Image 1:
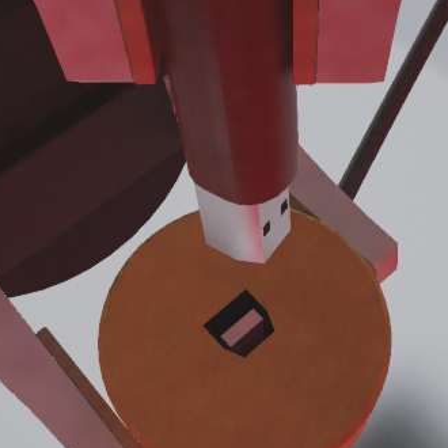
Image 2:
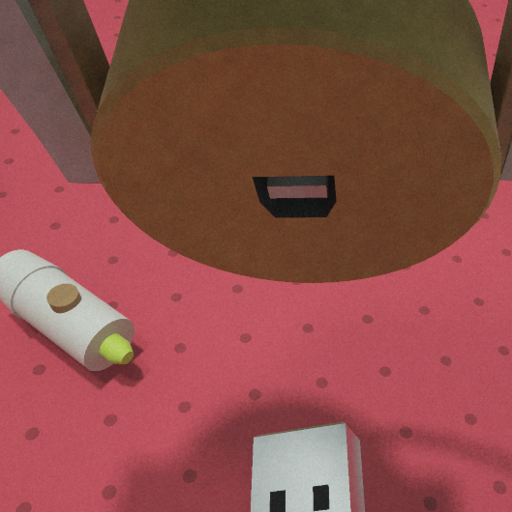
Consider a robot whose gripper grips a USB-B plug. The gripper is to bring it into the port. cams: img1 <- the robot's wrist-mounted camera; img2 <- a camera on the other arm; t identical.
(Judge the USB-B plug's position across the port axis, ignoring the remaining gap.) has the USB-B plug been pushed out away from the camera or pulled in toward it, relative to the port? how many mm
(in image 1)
pushed out away from the camera, 2 mm
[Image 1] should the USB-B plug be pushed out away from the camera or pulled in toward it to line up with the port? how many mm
pulled in toward the camera, 2 mm
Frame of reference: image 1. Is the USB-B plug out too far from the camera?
Yes
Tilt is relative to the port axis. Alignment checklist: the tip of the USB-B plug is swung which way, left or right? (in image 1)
right
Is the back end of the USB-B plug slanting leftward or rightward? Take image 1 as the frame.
It slants leftward.
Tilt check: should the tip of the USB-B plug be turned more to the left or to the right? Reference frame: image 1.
left
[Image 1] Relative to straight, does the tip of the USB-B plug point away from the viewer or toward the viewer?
toward
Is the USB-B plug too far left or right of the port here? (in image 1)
right
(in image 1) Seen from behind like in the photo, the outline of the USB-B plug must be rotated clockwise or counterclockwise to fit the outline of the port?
clockwise
